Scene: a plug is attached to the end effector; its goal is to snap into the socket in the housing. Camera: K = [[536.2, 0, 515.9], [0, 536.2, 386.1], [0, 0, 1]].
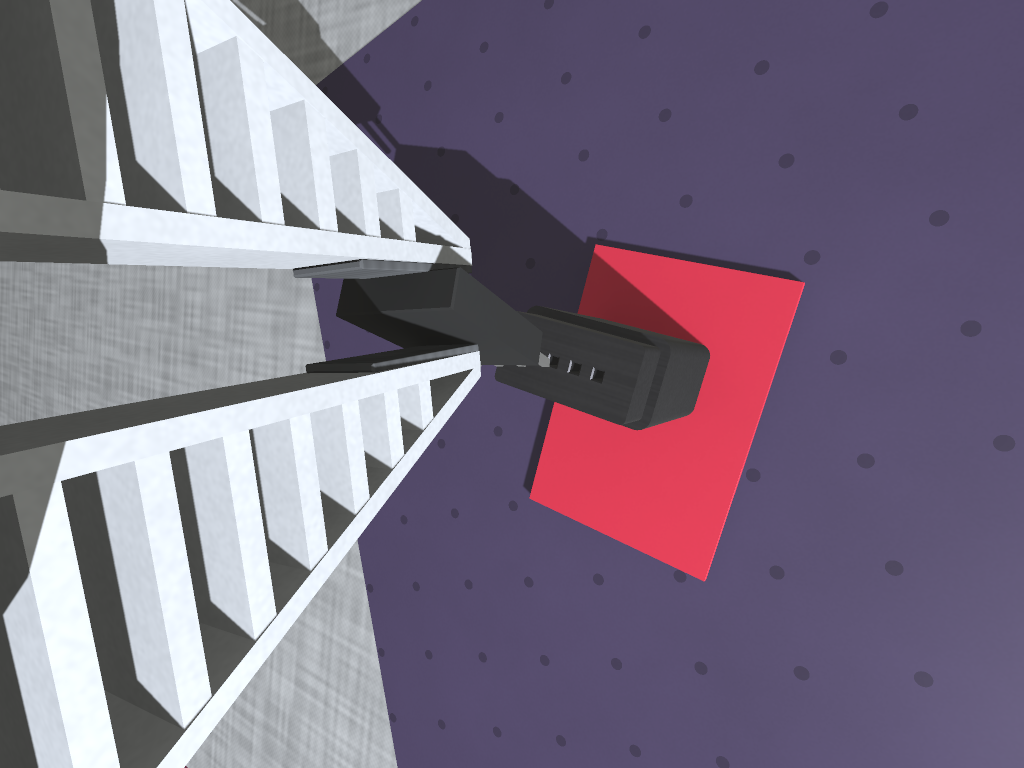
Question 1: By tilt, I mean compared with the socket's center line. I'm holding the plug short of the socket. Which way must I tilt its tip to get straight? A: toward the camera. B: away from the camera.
A
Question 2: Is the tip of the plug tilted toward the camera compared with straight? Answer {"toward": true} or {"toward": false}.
{"toward": false}
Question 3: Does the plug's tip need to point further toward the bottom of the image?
No
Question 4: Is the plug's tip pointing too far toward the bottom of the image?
Yes
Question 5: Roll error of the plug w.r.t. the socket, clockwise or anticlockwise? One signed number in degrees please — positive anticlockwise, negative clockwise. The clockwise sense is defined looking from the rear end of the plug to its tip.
16
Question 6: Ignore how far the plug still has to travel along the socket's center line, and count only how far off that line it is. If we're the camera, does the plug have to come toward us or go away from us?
toward us
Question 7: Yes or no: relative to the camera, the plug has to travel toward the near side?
Yes
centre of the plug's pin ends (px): x=511, y=362
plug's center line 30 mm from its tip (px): x=420, y=308
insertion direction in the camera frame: [0.52, -0.03, 0.85]
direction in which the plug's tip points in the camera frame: [0.45, 0.24, 0.86]
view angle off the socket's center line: 26°
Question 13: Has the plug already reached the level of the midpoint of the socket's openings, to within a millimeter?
no
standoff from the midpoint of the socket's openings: 6.9 mm
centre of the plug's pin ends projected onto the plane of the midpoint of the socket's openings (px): x=528, y=363
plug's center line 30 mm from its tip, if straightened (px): x=406, y=361
